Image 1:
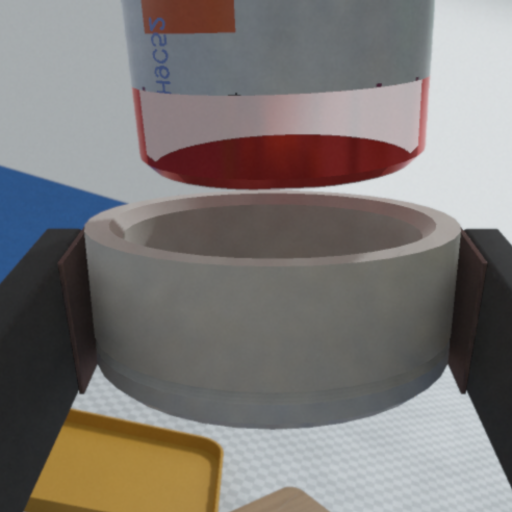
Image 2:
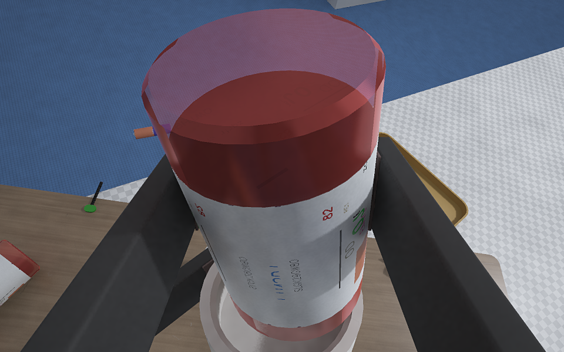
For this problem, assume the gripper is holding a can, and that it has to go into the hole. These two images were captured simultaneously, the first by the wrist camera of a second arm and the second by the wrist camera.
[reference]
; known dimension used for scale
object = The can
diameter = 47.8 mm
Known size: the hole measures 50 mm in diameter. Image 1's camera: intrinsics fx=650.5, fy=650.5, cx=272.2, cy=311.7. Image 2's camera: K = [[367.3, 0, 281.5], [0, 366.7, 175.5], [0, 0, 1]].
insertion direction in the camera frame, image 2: [0.00, 0.72, 0.70]
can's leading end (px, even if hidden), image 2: (295, 275)
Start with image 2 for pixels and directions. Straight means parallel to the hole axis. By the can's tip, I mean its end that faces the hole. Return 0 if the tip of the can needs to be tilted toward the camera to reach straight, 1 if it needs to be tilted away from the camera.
0
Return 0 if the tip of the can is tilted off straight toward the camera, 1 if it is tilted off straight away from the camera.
1
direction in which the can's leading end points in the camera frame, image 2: [0.10, 0.69, 0.72]
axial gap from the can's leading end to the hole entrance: 9.5 mm
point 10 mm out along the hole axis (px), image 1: (272, 157)
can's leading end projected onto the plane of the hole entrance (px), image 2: (294, 289)
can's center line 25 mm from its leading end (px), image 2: (288, 237)
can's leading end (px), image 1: (282, 157)
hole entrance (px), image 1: (272, 218)
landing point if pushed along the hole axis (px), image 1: (282, 212)
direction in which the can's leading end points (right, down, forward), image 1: [0.04, 0.90, 0.43]
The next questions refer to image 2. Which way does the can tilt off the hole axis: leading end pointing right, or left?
right
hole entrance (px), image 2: (281, 293)
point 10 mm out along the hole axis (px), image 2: (281, 280)
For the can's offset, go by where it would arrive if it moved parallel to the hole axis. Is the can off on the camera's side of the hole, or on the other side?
the other side
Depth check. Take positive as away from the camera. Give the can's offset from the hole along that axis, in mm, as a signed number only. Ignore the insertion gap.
+2.1
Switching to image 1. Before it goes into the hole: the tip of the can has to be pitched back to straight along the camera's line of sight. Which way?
Toward the lens
